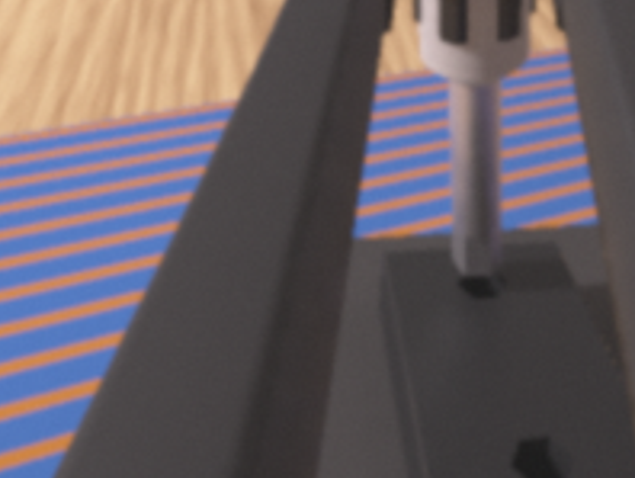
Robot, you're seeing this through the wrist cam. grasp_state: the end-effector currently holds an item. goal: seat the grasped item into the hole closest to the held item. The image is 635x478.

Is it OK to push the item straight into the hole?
No. Tilt the item's rear end 4 degrees right and 10 degrees to the far side, pivoting on its tip. Roll it 12 degrees counterclockwise, as seen from its rear end. Shift the item 1.2 mm right. Then guide it straight in.

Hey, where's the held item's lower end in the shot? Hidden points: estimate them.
(477, 261)

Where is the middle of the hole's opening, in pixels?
(482, 283)

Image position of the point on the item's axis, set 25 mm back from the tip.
(476, 151)

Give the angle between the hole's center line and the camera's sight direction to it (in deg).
53 degrees

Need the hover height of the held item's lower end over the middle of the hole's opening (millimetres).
4.1 mm

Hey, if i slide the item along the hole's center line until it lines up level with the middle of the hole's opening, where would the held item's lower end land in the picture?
(475, 281)
